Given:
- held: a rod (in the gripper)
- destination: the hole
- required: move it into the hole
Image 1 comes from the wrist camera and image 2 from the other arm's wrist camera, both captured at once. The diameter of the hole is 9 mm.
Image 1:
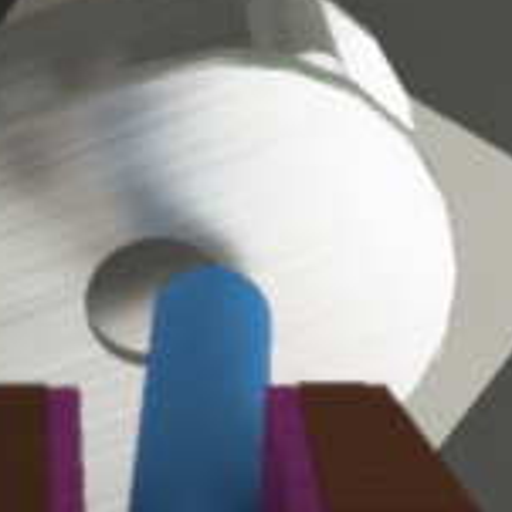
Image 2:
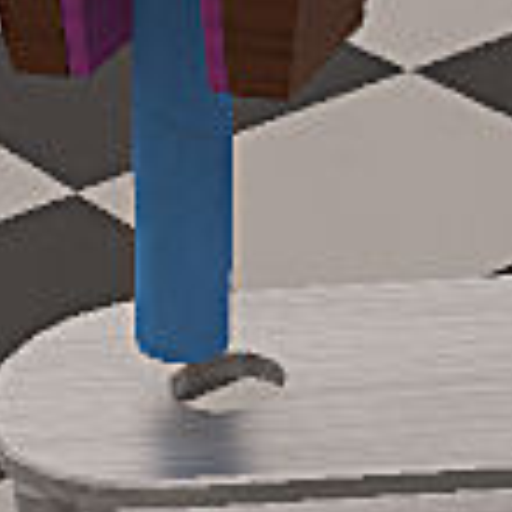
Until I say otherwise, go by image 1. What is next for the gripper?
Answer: Swing the rod's back end 5.8 degrees to the right, pivoting on its tip. Move the rod 3.2 mm to the left. Then push it straight in.
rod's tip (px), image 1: [212, 320]
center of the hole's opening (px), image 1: [157, 303]
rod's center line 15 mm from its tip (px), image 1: [203, 436]
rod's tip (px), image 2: [183, 338]
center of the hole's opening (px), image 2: [227, 380]
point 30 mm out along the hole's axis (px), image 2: [190, 19]
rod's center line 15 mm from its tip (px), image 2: [183, 164]
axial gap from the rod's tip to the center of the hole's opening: 3.5 mm
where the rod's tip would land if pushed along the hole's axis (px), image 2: [187, 378]
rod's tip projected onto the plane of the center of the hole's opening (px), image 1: [208, 296]
